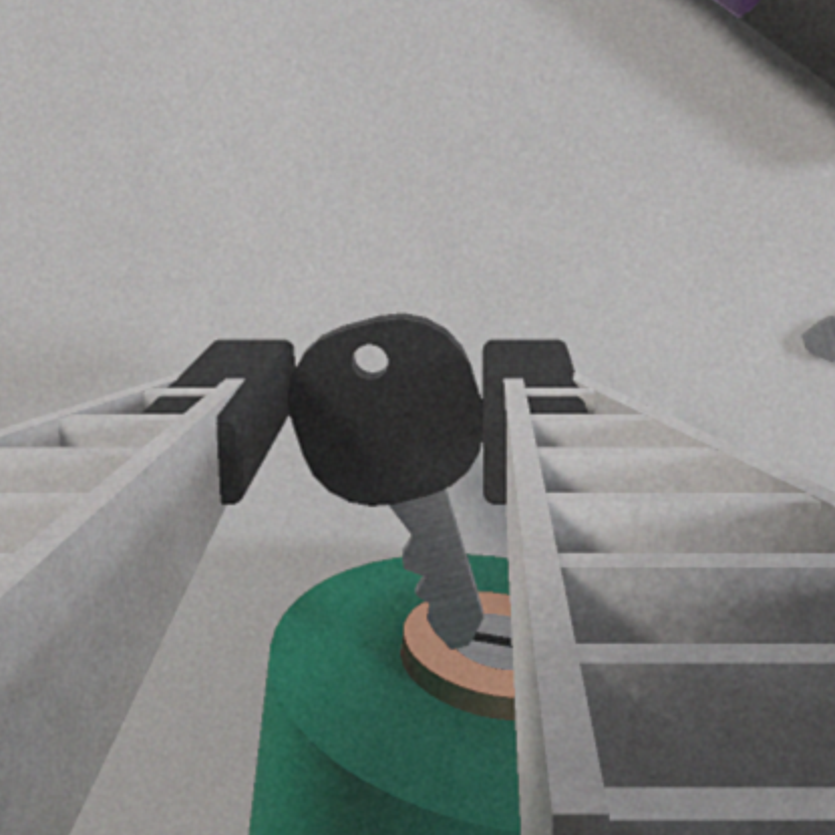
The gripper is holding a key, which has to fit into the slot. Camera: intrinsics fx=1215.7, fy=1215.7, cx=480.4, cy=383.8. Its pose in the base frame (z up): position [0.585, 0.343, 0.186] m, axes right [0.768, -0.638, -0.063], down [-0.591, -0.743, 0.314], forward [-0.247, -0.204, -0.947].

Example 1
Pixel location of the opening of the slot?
(500,641)
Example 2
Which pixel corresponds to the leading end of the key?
(459,643)
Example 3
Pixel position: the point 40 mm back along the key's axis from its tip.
(364,337)
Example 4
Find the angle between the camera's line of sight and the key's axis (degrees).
63 degrees
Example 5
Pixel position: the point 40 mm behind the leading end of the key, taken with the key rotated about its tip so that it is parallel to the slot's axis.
(513,333)
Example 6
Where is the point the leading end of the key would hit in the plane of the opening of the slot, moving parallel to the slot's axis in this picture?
(454,673)
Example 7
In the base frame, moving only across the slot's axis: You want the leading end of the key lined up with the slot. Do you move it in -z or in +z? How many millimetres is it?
-z, 9.6 mm
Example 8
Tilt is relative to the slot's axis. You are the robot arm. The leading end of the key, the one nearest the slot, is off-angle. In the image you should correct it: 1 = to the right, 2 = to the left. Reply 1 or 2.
2
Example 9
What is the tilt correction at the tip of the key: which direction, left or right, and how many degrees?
Left, 25°
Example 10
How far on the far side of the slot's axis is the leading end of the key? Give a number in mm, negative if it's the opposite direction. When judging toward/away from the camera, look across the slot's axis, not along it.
-9.8
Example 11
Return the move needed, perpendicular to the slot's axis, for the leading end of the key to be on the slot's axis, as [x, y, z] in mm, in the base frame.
[3.5, -4.0, -9.6]
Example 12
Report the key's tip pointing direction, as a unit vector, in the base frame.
[-0.41, -0.91, 0.02]
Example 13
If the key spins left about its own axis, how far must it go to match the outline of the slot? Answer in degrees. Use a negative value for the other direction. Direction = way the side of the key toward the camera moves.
+4
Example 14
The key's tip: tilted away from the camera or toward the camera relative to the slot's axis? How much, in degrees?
toward, 1 degree
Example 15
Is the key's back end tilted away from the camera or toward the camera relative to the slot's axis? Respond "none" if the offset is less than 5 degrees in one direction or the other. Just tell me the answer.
none
